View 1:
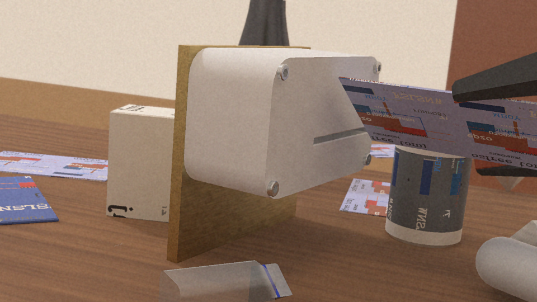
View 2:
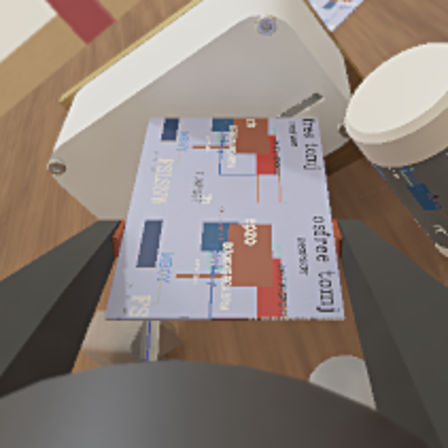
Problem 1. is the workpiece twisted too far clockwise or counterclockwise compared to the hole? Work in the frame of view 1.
clockwise

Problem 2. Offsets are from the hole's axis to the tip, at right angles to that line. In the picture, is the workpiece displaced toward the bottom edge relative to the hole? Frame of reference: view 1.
No
